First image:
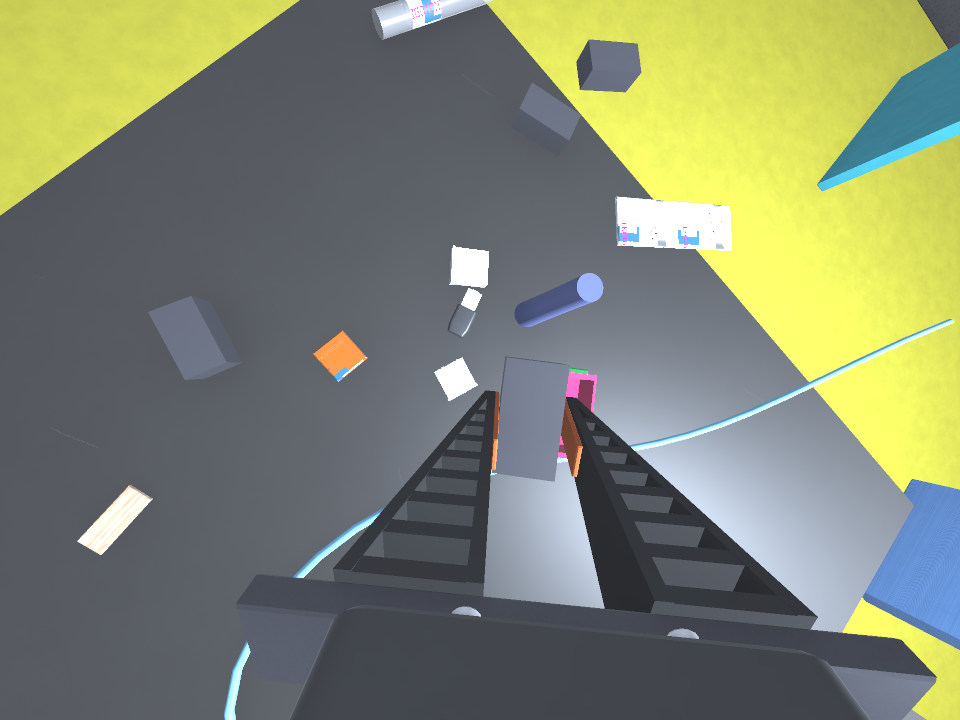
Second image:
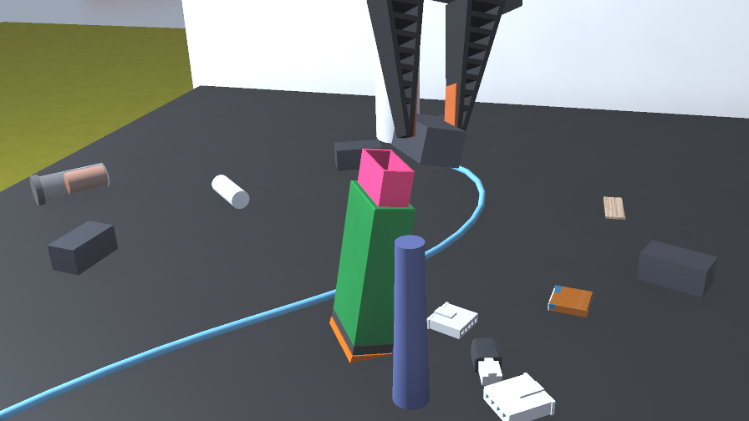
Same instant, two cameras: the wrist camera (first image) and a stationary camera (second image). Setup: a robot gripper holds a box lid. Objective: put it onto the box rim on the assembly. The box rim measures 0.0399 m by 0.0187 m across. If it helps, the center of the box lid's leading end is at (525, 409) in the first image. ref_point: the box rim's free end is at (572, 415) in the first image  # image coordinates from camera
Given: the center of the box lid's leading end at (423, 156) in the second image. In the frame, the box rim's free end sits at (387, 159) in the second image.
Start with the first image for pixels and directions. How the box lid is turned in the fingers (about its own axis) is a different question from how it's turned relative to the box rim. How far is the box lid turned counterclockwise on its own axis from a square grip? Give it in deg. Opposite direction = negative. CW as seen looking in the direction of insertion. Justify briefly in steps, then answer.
Across its leading end, its midline runs from (498, 406) to (553, 413)
Square in the fingers, that would run from (498, 407) to (553, 411)
So it's rolled about 3° clockwise
Answer: -3
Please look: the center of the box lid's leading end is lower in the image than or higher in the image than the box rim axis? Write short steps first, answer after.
Leading end at (525, 409), box rim at (572, 415)
Gap along the axis ≈ 2.9 mm
Pushed straight on, it lands at (524, 409)
Its miss has a component of 6.8 px up in the image
Scale that way ≈ 2.17 px/mm
Offset = 6.8 / 2.17 = 3.1 mm
Answer: Higher
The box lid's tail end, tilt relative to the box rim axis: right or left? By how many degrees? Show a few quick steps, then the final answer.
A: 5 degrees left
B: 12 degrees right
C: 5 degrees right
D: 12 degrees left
Leading end at (525, 409)
20 mm back along its center line: (530, 418)
If it were straight, that would be at (534, 415)
The difference has a component of 4.3 px left
At about 2.5 px/mm, that's 4.3 / 2.5 = 1.7 mm
Its tail end leans asin(1.7 / 20) = 5° that way, so its leading end points right
Answer: A
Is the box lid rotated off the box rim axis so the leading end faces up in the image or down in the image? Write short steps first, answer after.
Leading end at (525, 409)
20 mm back along its center line: (530, 418)
If it were straight, that would be at (534, 415)
The difference has a component of 3.6 px down in the image
At about 2.54 px/mm, that's 3.6 / 2.54 = 1.4 mm
Its tail end leans asin(1.4 / 20) = 4° that way, so its leading end points up in the image
Answer: Up
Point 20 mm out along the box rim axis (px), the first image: (587, 421)
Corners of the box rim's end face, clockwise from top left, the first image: (558, 370), (597, 375), (587, 461), (548, 456)
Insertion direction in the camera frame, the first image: [-0.05, 0.05, 1.00]
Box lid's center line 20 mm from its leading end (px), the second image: (430, 123)
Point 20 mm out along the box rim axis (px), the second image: (392, 127)
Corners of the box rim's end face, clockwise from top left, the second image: (362, 148), (391, 149), (414, 171), (383, 171)
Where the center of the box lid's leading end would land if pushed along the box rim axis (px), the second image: (423, 161)
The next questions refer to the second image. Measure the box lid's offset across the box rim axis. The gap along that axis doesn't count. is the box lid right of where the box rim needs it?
yes
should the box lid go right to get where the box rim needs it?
no
